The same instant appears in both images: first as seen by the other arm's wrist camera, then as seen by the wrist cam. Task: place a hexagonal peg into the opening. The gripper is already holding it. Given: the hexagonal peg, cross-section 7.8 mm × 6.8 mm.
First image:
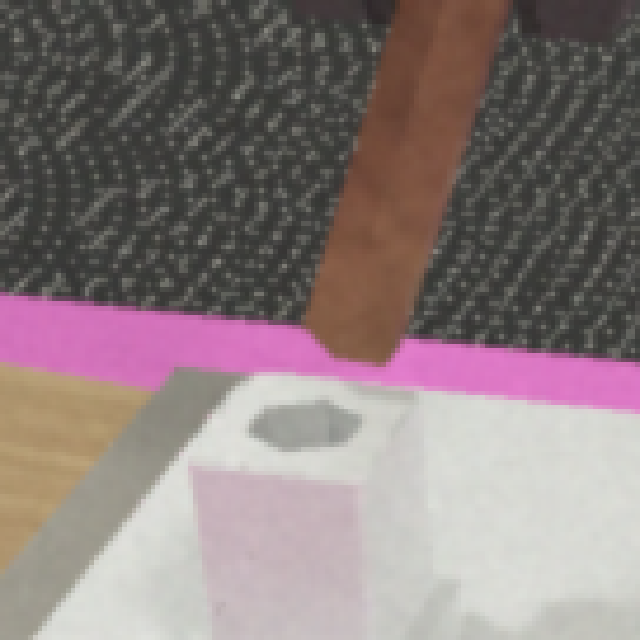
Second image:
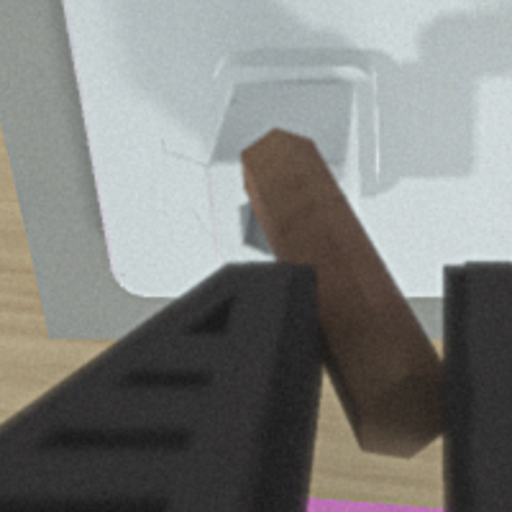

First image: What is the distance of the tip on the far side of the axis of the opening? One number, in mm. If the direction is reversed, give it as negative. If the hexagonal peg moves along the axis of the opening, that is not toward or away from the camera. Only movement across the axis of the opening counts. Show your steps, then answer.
The first image: tip at [352, 337], opening at [306, 423]
The second image: tip at [277, 163], opening at [280, 225]
Let g be the gap along the axis, d the offset away from the first image's camera, and s the offset to the right in the first image
s ≈ 4.0 mm
In the first image it looks 6.0 mm out along the axis: 0.9 g + 0.44 d = 6.0
In the second image it looks -5.6 mm out along the axis: 0.59 g - 0.67 d - 0.46 s = -5.6
Solving: g = 2.7 mm, d = 8.0 mm
Answer: +8.0
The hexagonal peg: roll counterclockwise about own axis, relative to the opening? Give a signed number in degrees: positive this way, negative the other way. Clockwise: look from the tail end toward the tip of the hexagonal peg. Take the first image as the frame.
0
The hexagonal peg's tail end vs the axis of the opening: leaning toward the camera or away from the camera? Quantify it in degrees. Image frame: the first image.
toward, 7°
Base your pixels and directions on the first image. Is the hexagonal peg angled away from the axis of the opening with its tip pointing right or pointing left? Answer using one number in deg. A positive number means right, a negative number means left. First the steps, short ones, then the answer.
Tip at [352, 337]
20 mm back along its center line: [427, 93]
If it were straight, that would be at [327, 67]
The difference has a component of 96.3 px right
At about 14.24 px/mm, that's 96.3 / 14.24 = 6.8 mm
Its tail end leans asin(6.8 / 20) = 20° that way, so its tip points left
Answer: -20
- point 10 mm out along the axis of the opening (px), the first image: [292, 293]
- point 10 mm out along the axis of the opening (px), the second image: [267, 289]
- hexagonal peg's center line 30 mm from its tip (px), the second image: [381, 365]
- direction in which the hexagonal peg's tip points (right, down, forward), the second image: [-0.36, -0.48, 0.80]
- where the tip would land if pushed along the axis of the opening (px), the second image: [281, 148]
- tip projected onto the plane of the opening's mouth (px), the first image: [355, 371]
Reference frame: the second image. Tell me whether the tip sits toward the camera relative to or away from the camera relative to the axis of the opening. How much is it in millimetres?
toward, 8.9 mm
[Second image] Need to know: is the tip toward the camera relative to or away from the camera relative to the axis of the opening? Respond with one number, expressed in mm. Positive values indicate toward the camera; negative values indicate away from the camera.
+8.9
